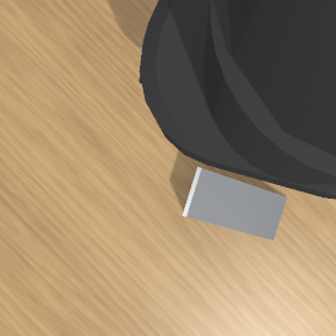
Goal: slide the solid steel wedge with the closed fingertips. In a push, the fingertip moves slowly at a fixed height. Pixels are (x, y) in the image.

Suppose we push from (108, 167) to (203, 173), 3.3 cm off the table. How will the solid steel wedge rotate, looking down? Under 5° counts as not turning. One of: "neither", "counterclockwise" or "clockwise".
clockwise
